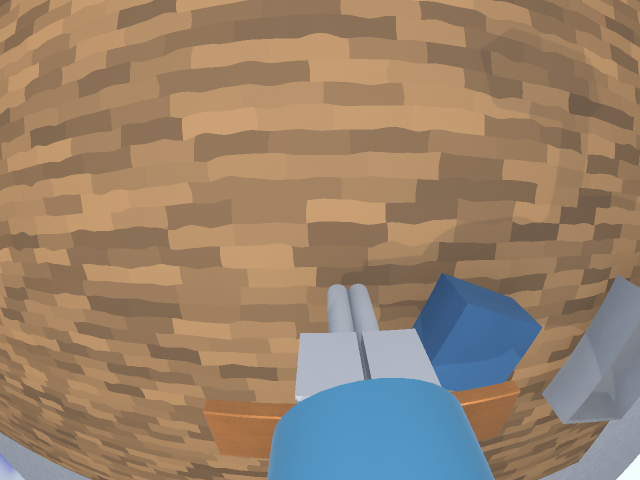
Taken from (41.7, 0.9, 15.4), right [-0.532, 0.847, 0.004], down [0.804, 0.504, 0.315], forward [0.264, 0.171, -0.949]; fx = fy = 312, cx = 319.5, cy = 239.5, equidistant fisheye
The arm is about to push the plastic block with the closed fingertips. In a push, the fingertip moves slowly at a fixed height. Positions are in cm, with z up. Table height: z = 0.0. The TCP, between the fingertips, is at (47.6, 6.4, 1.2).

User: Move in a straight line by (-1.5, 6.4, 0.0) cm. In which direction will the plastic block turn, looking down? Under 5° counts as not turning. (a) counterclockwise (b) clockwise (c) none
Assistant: c
